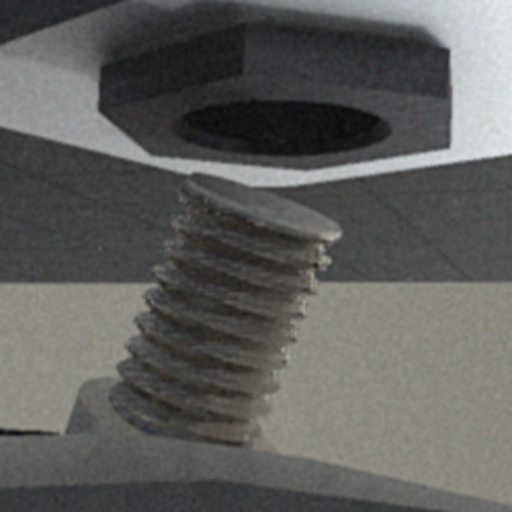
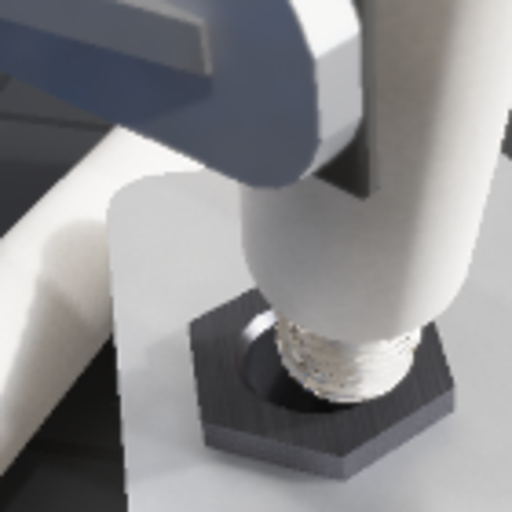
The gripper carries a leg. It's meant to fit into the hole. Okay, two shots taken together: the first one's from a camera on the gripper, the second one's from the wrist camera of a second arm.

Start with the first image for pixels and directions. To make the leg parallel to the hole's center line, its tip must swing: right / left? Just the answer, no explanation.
left
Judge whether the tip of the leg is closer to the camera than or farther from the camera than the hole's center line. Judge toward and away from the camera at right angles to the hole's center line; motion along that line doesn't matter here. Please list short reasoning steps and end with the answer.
The first image: tip at (265, 198), hole at (280, 131)
The second image: tip at (347, 338), hole at (319, 353)
Let g be the gap along the axis, d the offset away from the first image's camera, and s the offset to the right in the first image
s ≈ -1.1 mm
In the first image it looks 6.2 mm out along the axis: 0.97 g + 0.25 d = 6.2
In the second image it looks 3.2 mm across the axis (right is positive): 0.82 d + 0.57 s = 3.2
Solving: g = 5.2 mm, d = 4.7 mm
=> farther
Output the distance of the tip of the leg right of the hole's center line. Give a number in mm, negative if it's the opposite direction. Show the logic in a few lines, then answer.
Tip at (265, 198), hole at (280, 131)
Gap along the axis ≈ 5.2 mm
Pushed straight in, it lands at (267, 143)
Its miss has a component of 11.8 px left
Scale that way ≈ 11.02 px/mm
Offset = 11.8 / 11.02 = 1.1 mm
=> -1.1
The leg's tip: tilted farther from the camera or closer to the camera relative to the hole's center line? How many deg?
17 degrees closer
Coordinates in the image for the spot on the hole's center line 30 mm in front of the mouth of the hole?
(264, 466)
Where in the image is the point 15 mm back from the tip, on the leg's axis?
(209, 344)
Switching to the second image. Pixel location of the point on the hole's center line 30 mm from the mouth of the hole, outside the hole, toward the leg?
(300, 125)
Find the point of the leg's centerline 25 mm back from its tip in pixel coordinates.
(358, 229)
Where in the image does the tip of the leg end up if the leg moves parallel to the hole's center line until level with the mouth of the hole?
(348, 373)
